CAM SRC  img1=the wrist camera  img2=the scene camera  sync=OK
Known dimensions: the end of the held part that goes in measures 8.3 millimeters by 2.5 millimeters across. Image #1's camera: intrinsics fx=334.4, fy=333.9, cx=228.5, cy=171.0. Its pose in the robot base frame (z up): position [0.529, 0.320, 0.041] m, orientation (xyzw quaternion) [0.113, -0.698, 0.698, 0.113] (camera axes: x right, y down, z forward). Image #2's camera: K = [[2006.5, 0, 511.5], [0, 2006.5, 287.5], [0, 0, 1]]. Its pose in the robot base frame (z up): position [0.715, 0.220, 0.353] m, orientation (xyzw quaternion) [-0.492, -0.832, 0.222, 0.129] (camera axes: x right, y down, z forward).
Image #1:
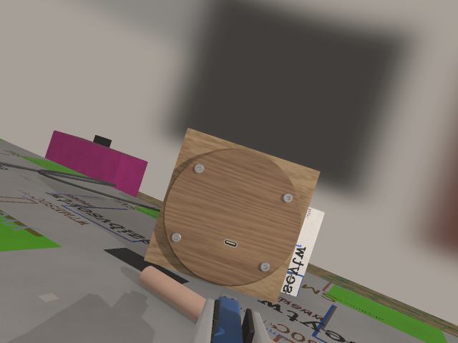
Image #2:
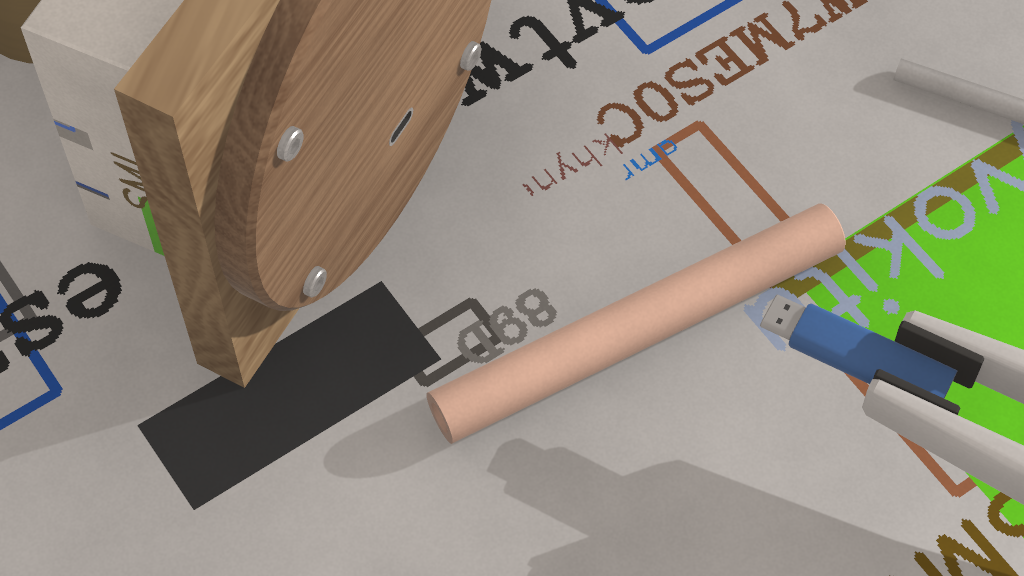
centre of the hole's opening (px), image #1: [230, 243]
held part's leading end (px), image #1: [228, 297]
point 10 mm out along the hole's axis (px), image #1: [230, 246]
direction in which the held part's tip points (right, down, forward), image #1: [0.00, 0.00, 1.00]
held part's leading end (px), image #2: [768, 310]
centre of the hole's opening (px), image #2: [401, 126]
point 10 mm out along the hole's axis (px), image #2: [441, 145]
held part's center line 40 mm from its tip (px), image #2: [945, 392]
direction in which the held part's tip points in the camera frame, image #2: [-0.88, -0.42, 0.24]
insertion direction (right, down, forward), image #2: [-0.88, -0.42, 0.24]
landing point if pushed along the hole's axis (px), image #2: [403, 141]
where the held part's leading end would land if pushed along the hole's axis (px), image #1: [228, 251]
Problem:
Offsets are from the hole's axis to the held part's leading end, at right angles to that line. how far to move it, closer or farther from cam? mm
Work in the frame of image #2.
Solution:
closer, 6 mm
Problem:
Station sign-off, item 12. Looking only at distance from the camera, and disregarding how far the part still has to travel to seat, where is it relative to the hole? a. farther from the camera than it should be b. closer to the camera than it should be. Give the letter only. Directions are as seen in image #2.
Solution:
a
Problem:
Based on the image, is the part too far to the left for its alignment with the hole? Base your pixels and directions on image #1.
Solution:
Yes
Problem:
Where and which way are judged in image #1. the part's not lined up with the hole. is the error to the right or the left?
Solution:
to the left
